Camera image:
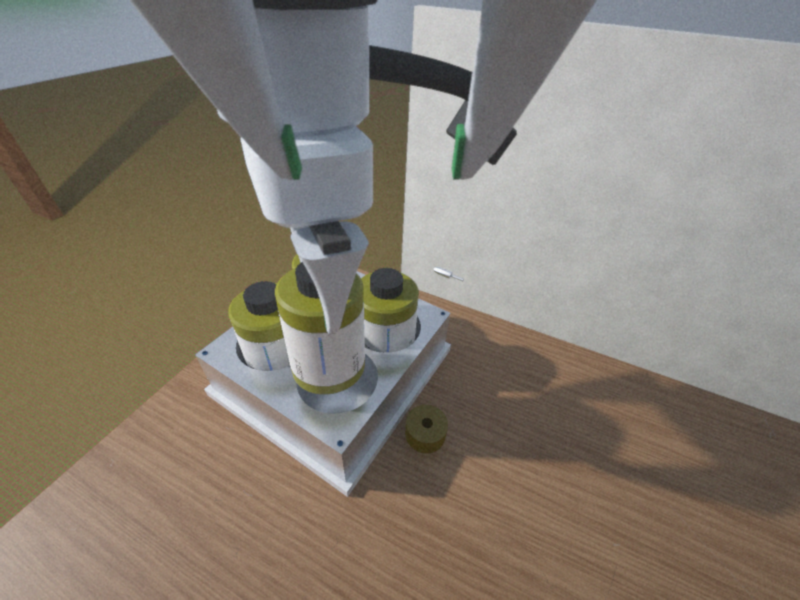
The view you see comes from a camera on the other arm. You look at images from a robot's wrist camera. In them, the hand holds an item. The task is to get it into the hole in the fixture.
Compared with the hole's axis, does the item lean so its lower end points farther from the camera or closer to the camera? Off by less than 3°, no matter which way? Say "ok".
ok
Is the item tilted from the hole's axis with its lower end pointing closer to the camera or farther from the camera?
closer
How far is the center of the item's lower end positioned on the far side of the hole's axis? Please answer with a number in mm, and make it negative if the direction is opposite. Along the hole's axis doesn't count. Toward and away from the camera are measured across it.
-1
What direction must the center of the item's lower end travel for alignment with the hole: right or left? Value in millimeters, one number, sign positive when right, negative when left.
5
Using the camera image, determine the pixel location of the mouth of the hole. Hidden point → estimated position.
x=337, y=377
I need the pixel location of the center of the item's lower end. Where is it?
x=329, y=366
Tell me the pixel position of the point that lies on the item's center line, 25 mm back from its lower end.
x=326, y=344
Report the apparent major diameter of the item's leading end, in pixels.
68
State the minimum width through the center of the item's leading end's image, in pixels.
51
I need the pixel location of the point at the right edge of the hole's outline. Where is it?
x=377, y=370
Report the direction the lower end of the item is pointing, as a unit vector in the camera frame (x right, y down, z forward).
[-0.05, 0.76, 0.65]
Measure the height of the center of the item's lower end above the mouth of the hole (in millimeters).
17
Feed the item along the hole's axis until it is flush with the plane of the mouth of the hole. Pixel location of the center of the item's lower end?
x=331, y=379
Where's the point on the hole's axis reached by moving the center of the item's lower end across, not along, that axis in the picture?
x=335, y=364
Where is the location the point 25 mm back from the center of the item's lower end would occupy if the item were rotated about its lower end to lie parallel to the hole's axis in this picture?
x=326, y=345
